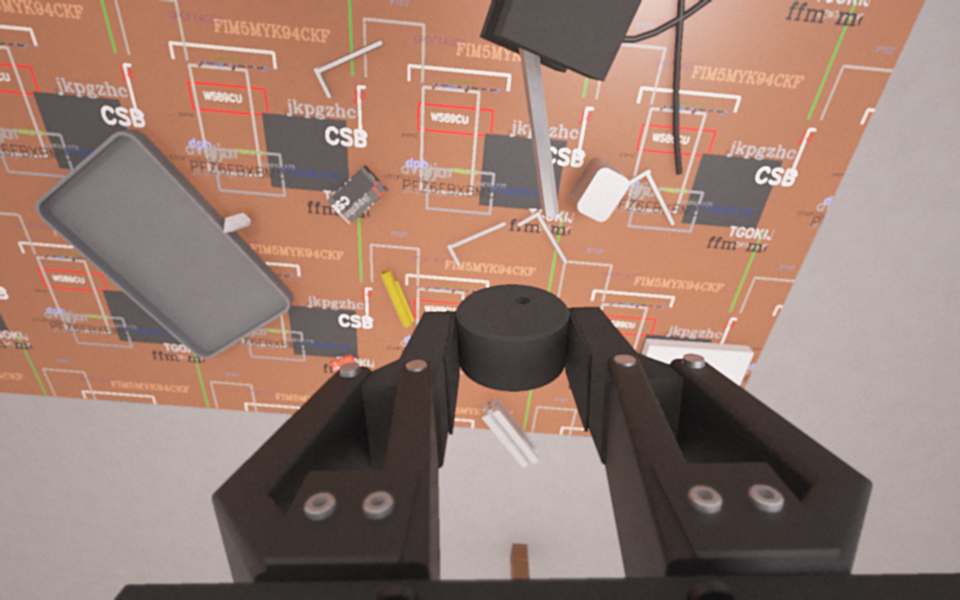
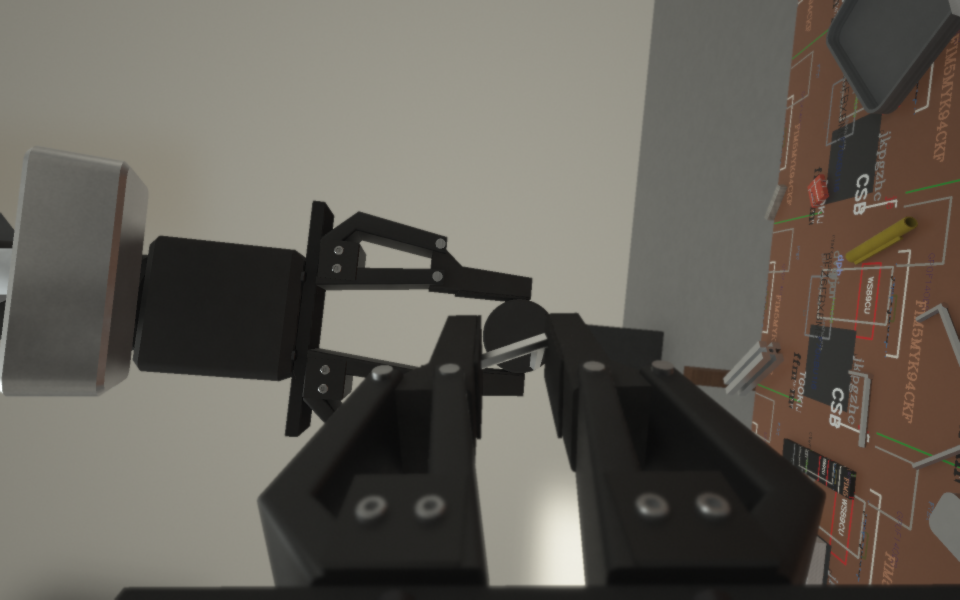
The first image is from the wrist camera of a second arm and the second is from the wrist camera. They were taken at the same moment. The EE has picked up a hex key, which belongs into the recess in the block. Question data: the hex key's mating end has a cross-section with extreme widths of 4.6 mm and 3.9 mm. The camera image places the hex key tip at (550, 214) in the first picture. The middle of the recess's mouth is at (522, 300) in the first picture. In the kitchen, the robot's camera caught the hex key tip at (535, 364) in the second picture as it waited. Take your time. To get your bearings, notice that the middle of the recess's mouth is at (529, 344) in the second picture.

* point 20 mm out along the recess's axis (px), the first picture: (523, 239)
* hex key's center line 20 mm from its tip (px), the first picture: (541, 145)
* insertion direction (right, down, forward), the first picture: [0.02, 0.88, 0.47]
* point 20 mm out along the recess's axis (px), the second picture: (532, 345)
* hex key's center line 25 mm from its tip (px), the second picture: (536, 355)
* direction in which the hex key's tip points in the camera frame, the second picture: [0.09, 0.25, 0.96]
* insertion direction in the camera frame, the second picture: [0.03, 0.07, 1.00]
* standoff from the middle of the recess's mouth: 27.0 mm
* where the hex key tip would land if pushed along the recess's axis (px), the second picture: (530, 360)
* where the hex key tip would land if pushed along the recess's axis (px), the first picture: (546, 298)
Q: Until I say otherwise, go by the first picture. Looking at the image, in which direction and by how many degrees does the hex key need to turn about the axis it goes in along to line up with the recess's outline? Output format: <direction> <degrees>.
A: clockwise 17
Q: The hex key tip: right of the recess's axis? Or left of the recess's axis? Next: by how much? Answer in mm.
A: 7.4 mm right
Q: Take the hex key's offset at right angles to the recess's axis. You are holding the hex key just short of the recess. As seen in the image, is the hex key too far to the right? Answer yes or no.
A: Yes
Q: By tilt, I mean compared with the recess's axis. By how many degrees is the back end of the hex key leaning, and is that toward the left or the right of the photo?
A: 10°, toward the left.
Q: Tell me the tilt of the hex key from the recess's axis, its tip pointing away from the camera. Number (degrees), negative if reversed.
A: +5
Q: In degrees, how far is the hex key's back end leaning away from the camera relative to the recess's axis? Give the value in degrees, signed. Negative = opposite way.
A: -5
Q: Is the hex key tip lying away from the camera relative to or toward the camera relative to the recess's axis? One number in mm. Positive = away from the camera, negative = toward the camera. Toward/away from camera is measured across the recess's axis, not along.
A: +1.9
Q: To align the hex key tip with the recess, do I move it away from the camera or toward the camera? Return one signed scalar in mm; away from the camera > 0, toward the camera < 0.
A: -1.9
